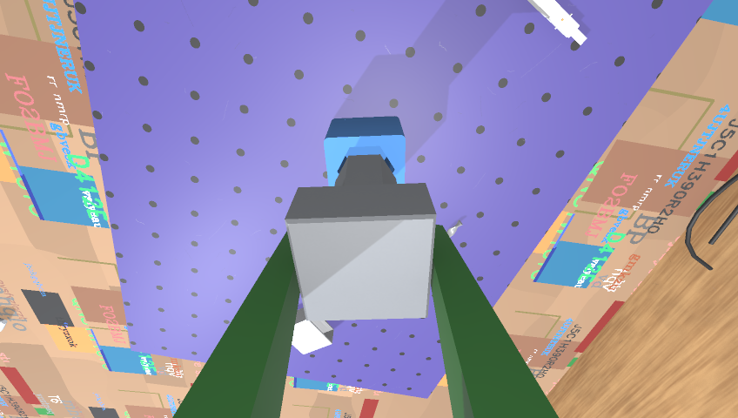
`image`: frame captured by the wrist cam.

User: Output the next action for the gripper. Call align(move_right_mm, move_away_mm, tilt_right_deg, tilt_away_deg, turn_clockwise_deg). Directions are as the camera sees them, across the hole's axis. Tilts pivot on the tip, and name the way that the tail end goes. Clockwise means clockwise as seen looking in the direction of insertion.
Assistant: align(0.0, 0.0, 0, 0, 0)
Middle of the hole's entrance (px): (365, 170)
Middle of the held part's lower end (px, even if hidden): (365, 179)
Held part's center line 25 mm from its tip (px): (365, 203)
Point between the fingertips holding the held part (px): (364, 232)
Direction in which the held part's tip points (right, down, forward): [0.00, -0.52, 0.86]
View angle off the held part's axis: 25.7°
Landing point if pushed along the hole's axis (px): (365, 170)
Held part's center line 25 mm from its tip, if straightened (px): (365, 203)
